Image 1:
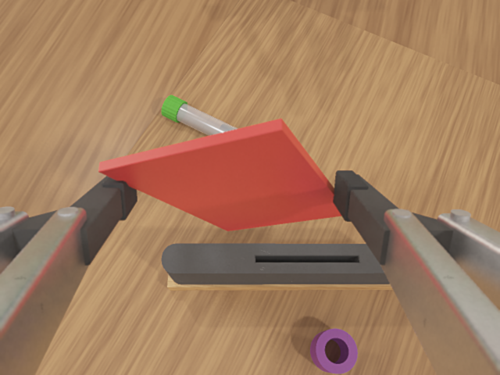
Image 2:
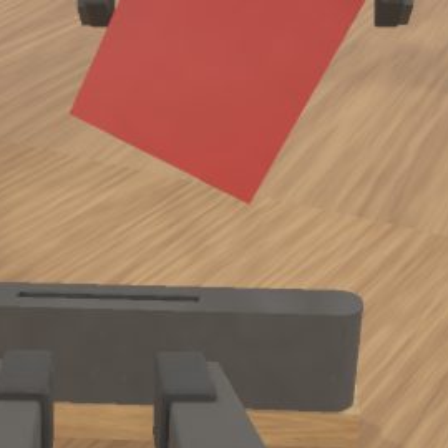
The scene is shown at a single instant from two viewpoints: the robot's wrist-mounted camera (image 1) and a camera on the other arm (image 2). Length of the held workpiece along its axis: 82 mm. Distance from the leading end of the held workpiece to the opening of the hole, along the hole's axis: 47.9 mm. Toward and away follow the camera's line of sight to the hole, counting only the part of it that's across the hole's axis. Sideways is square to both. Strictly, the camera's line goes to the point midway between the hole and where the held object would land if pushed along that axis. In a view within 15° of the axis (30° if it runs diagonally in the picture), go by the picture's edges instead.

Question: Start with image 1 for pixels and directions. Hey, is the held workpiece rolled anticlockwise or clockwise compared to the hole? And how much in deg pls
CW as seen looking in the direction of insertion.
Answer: 0 degrees

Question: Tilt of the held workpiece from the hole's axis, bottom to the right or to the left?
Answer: Right

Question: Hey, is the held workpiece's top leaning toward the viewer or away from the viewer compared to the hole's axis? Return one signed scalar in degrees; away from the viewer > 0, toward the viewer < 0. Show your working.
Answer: Bottom at (284,220)
50 mm back along its center line: (234,185)
If it were straight, that would be at (303,172)
The difference has a component of 38.9 px toward the viewer
At about 2.75 px/mm, that's 38.9 / 2.75 = 14.1 mm
Its top leans asin(14.1 / 50) = 16° that way, so its bottom points away from the viewer
Answer: -16

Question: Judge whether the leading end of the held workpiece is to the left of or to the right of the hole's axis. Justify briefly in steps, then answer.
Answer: Bottom at (284,220), hole at (307,258)
Gap along the axis ≈ 47.9 mm
Pushed straight in, it lands at (274,247)
Its miss has a component of 34.6 px to the left
Scale that way ≈ 1.83 px/mm
Offset = 34.6 / 1.83 = 18.9 mm
Answer: Left
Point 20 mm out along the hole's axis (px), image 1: (314,249)
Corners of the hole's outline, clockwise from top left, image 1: (255,255), (358,255), (359,262), (255,262)
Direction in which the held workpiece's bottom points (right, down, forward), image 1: [0.41, 0.31, 0.86]
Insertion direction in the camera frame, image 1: [-0.04, 0.39, 0.92]
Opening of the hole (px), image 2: (107,295)
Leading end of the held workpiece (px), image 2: (160,158)
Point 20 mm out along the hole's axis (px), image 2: (104,237)
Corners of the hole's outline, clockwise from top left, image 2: (19,290), (198,295), (198,300), (17,296)
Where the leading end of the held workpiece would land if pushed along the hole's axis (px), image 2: (163,306)

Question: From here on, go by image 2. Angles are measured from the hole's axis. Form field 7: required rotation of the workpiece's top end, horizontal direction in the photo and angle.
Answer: Left, 27°
